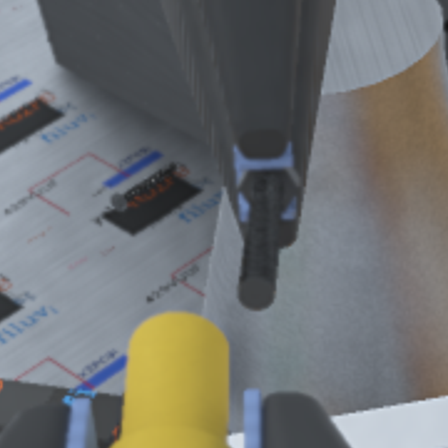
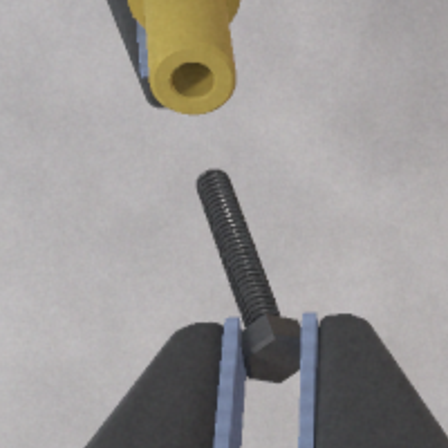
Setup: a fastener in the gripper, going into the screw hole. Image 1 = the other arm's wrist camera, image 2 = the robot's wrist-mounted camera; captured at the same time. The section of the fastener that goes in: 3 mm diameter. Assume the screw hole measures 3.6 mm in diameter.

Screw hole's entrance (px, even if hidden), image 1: [179, 348]
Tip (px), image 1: [256, 295]
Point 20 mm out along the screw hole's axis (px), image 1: [186, 205]
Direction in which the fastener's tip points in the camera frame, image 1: [0.09, 0.53, -0.85]
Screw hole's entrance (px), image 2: [193, 81]
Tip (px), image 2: [212, 181]
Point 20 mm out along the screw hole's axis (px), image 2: [207, 218]
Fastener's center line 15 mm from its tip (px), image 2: [252, 292]
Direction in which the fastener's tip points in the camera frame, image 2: [-0.38, -0.64, 0.67]
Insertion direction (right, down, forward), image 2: [-0.24, -0.63, 0.73]
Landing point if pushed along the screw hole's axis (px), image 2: [207, 135]
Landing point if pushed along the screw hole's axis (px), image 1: [256, 349]
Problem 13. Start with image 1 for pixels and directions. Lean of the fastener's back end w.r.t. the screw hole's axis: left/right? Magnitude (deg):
3.4 degrees right
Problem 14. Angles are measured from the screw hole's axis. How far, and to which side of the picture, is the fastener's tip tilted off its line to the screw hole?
3.4° to the left
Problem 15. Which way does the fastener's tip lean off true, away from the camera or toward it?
Toward
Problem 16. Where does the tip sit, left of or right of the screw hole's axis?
Right
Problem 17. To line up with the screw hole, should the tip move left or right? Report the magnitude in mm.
5.7 mm left
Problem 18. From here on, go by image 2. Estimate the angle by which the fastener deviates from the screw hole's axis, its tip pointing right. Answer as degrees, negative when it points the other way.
-8.2
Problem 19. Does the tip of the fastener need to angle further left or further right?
Further right
